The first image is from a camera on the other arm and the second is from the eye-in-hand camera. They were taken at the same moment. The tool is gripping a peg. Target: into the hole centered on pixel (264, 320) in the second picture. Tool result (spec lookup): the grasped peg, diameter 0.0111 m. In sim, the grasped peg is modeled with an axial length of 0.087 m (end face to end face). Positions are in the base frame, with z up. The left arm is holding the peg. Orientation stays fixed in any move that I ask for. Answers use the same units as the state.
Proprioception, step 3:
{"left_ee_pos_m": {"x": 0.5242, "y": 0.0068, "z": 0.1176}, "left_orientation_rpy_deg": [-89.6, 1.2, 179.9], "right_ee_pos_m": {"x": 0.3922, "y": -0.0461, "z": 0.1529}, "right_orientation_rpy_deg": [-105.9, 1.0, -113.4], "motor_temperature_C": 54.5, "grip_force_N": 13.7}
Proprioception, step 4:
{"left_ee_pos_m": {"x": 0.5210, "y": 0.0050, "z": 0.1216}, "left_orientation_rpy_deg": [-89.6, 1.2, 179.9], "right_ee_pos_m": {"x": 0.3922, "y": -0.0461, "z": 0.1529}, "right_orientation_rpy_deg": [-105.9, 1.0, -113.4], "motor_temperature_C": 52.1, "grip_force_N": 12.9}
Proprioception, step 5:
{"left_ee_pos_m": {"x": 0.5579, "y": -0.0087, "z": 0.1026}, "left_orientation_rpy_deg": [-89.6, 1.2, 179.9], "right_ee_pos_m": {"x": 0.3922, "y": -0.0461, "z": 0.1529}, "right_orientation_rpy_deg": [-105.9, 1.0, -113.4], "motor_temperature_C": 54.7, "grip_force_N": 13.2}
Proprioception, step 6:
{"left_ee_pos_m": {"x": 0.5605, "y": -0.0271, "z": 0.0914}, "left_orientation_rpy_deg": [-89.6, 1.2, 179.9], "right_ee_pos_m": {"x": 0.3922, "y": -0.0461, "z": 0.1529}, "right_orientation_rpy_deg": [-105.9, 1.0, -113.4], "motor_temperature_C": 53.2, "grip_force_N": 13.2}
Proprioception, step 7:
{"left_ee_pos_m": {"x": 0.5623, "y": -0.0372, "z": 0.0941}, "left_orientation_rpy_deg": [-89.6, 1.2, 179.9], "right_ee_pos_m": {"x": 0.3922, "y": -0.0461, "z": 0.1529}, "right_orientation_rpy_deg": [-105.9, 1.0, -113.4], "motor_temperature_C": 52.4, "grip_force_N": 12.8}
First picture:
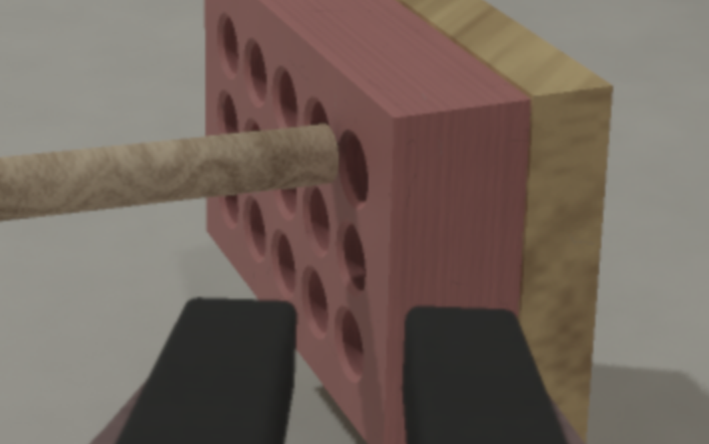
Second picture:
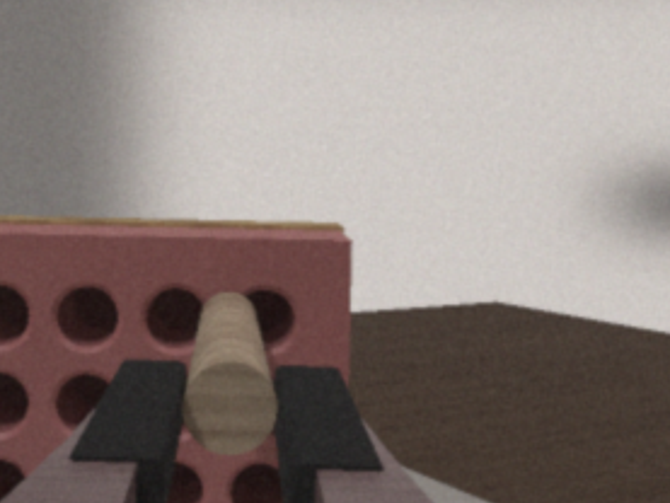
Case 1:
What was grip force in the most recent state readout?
12.8 N
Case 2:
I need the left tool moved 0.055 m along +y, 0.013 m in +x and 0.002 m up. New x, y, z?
{"x": 0.5753, "y": 0.0178, "z": 0.0961}
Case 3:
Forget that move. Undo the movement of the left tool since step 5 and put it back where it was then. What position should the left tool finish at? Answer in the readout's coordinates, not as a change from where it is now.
{"x": 0.5579, "y": -0.0087, "z": 0.1026}
